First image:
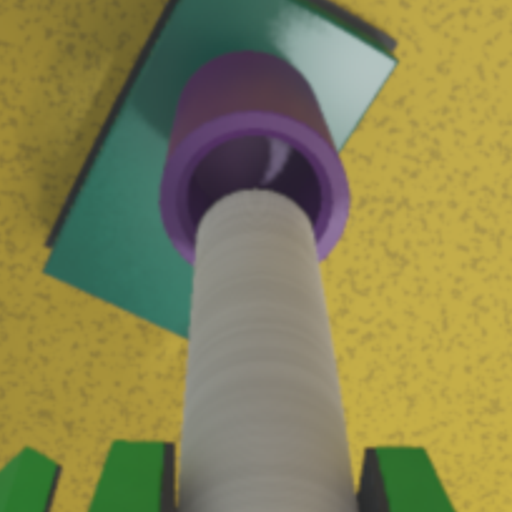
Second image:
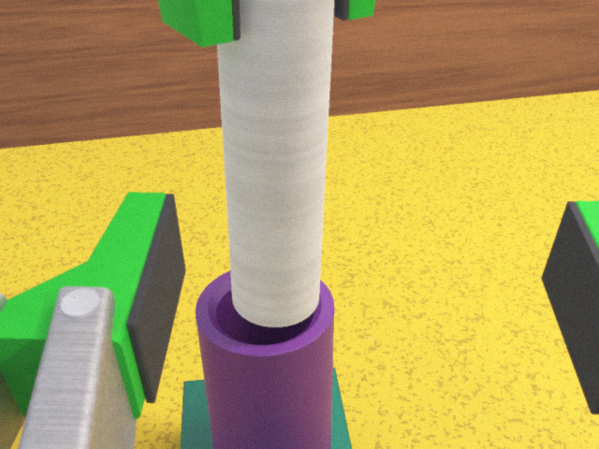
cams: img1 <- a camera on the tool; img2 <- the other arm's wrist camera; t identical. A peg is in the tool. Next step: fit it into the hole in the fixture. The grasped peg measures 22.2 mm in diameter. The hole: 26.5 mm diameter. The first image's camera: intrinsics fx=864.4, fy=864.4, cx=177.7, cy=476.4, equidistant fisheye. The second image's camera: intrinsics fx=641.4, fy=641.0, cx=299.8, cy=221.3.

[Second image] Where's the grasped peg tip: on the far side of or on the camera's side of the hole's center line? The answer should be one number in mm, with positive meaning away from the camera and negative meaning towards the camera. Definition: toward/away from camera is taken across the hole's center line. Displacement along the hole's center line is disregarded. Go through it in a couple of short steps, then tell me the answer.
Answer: The second image: tip at (275, 295), hole at (264, 304)
The first image: tip at (255, 243), hole at (254, 202)
Let g be the gap along the axis, d the offset away from the second image's camera, and s the offset to the right in the second image
s ≈ 2.9 mm
In the second image it looks 2.0 mm out along the axis: 0.75 g + 0.66 d - 0.01 s = 2.0
In the first image it looks 7.7 mm out along the axis: 0.36 g - 0.76 d + 0.54 s = 7.7
Solving: g = 6.9 mm, d = -4.8 mm
=> -4.8
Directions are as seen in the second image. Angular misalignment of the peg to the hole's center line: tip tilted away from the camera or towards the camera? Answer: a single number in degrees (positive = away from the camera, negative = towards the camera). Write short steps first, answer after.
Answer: Tip at (275, 295)
50 mm back along its center line: (275, 120)
If it were straight, that would be at (268, 115)
The difference has a component of 4.6 px towards the camera
At about 2.02 px/mm, that's 4.6 / 2.02 = 2.3 mm
Its back end leans asin(2.3 / 50) = 3° that way, so its tip points away from the camera
=> 3
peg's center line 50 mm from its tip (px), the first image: (262, 402)
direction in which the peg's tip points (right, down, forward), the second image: [-0.02, 0.80, 0.60]
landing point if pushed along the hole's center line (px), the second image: (276, 315)
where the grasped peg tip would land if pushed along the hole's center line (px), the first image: (254, 229)
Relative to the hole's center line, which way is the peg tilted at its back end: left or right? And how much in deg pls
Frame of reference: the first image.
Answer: 0°
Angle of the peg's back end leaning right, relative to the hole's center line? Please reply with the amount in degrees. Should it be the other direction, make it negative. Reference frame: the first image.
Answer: 0
